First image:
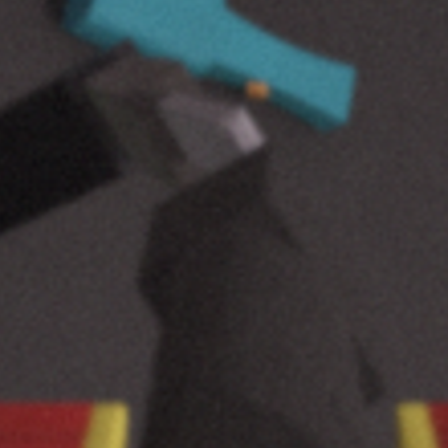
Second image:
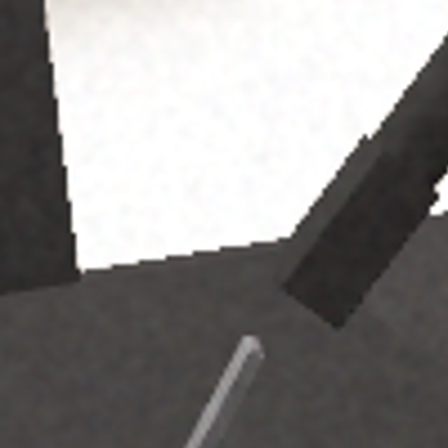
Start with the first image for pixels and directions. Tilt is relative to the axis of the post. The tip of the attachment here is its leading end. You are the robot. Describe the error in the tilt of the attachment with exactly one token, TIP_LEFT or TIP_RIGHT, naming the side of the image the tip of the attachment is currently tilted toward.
TIP_RIGHT
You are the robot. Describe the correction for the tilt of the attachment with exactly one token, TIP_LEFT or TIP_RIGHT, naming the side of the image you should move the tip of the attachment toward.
TIP_LEFT
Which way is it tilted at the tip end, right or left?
right
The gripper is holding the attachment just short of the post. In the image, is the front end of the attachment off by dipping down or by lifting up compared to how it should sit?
up
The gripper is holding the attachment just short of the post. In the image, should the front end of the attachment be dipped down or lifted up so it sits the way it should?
down
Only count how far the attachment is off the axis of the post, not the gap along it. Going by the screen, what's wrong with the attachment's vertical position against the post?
It's low
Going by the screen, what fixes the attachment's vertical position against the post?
Bring it higher
